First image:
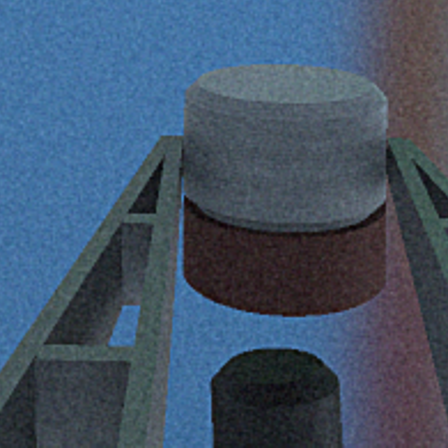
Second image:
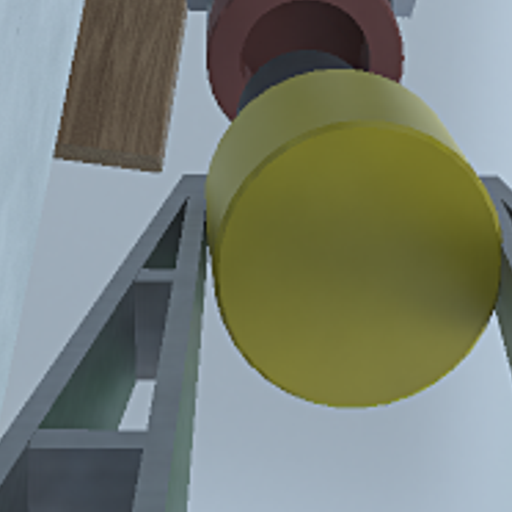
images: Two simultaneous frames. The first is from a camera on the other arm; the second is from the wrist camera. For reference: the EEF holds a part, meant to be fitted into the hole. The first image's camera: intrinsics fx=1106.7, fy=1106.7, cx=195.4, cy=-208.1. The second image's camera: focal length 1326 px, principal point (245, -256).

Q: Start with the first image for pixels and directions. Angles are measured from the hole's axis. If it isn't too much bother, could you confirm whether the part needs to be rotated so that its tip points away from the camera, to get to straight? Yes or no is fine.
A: No
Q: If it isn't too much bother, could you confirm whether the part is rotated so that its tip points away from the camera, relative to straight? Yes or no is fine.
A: Yes
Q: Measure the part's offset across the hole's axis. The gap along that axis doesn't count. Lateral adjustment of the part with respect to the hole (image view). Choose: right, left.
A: Right
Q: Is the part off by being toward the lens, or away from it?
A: Away from the lens, 1 mm.
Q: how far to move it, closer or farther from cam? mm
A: closer, 1 mm
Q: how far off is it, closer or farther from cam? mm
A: farther, 1 mm
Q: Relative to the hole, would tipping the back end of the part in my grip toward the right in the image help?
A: No
